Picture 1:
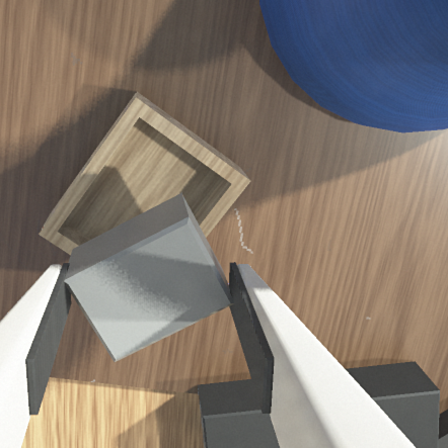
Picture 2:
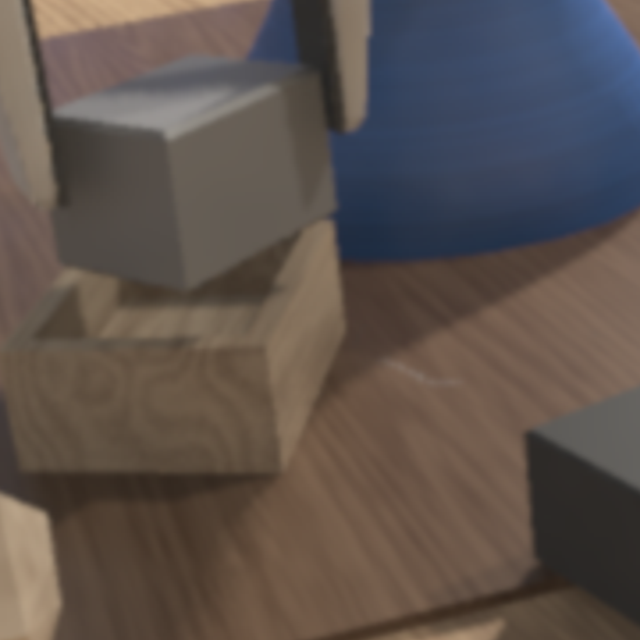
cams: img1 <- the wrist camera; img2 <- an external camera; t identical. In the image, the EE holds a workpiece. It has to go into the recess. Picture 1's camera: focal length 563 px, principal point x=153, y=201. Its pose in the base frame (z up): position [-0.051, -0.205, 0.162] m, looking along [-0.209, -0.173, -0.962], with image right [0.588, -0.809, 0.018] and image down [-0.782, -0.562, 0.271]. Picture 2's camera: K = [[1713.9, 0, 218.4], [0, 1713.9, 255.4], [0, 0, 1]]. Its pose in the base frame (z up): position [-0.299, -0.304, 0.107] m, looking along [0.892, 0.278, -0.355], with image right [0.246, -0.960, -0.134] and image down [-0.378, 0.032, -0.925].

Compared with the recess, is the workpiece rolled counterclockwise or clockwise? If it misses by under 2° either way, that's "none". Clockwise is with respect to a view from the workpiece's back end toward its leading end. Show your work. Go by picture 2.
Across its leading end, its midline runs from x=142, y=231 to x=260, y=253
Matched to the recess, that would run from x=125, y=243 to x=276, y=240
So it's rolled about 26° clockwise
Answer: clockwise
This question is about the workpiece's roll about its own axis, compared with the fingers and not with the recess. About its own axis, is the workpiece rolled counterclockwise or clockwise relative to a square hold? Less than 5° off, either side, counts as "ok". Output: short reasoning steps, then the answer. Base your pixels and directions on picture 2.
Across its leading end, its midline runs from x=142, y=231 to x=260, y=253
Square in the fingers, that would run from x=172, y=220 to x=229, y=265
So it's rolled about 28° counterclockwise
Answer: counterclockwise
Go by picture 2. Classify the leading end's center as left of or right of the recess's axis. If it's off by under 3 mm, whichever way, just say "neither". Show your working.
Leading end at x=199, y=242, recess at x=174, y=281
Gap along the axis ≈ 9.0 mm
Pushed straight in, it lands at x=208, y=303
Its miss has a component of 30.5 px right
Scale that way ≈ 7.18 px/mm
Offset = 30.5 / 7.18 = 4.2 mm
Answer: right
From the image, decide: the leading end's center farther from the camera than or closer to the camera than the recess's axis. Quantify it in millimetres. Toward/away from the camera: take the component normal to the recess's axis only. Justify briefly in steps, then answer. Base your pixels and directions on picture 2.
Picture 2: leading end at x=199, y=242, recess at x=174, y=281
Picture 1: leading end at x=148, y=257, recess at x=143, y=207
Let g be the gap along the axis, d the offset away from picture 2's camera, and s the offset to the right in picture 2
s ≈ 4.2 mm
In picture 2 it looks 4.7 mm out along the axis: 0.93 g + 0.37 d = 4.7
In picture 1 it looks 12.8 mm out along the axis: 0.28 g - 0.92 d + 0.29 s = 12.8
Solving: g = 9.0 mm, d = -9.9 mm
Answer: 9.9 mm closer
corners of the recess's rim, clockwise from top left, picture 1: x=139, y=117, x=231, y=183, x=147, y=291, x=57, y=231
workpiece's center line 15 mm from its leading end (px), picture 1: x=149, y=282
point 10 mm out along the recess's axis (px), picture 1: x=143, y=219
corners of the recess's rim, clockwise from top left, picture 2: x=115, y=236, x=304, y=229, x=245, y=335, x=30, y=339
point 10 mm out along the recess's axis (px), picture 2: x=164, y=215
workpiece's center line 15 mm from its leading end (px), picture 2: x=185, y=136
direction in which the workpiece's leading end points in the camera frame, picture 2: [0.12, 0.93, 0.35]
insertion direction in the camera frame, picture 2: [0.13, 0.93, 0.36]
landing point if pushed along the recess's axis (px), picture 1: x=147, y=245
